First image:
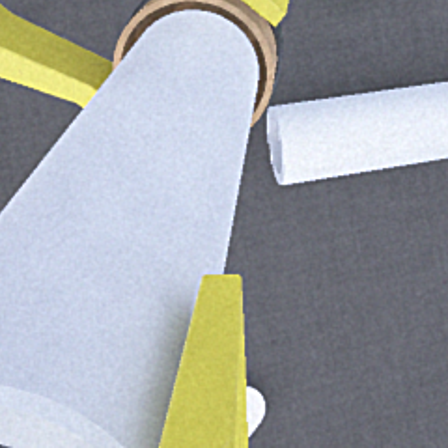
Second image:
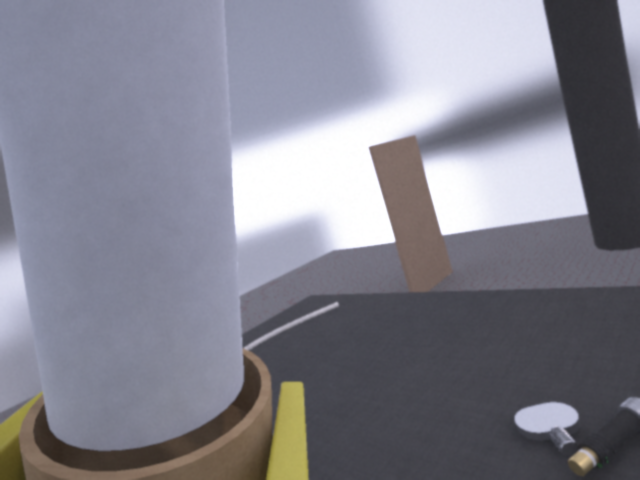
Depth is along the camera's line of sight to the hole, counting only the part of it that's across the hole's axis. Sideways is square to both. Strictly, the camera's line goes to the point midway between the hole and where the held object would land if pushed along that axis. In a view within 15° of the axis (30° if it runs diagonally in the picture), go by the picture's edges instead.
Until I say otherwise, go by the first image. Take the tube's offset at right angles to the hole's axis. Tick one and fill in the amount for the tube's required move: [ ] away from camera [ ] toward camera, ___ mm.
Away from camera, 1 mm
